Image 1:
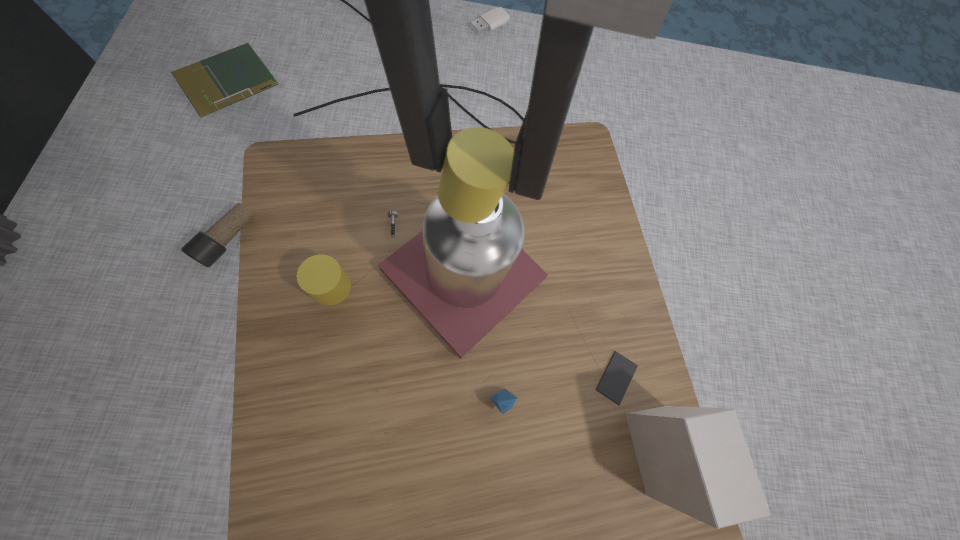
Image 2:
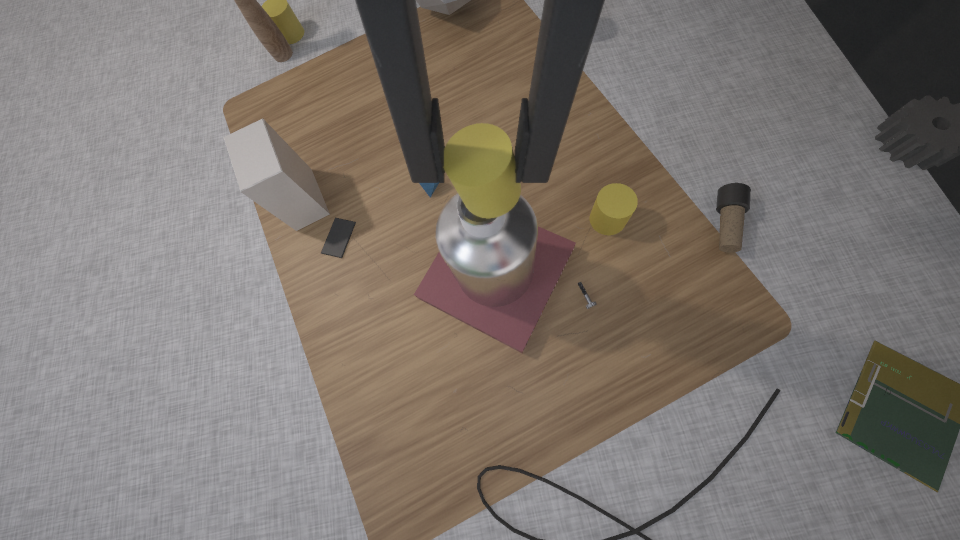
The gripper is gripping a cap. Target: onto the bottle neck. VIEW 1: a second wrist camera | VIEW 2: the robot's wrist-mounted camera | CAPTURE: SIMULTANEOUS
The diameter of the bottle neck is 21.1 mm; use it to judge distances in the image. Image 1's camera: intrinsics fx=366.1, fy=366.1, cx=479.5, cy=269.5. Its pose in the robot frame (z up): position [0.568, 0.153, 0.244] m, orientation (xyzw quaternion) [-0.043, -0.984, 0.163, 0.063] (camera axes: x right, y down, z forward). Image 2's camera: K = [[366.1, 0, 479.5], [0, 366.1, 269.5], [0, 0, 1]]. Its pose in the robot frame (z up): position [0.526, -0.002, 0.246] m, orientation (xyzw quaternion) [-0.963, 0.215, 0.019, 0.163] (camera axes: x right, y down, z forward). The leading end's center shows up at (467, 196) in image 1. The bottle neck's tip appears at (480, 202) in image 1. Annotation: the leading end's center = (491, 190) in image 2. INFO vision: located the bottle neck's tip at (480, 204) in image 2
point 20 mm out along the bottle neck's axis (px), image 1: (485, 176)
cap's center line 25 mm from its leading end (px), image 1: (481, 161)
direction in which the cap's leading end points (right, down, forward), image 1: [-0.23, 0.31, 0.92]
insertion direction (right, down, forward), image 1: [-0.11, 0.33, 0.94]
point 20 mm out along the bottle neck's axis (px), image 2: (474, 179)
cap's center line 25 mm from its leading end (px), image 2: (478, 157)
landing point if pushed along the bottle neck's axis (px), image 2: (492, 197)
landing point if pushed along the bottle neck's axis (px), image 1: (466, 203)
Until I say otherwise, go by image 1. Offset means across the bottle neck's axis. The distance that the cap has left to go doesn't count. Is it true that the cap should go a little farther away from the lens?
Yes
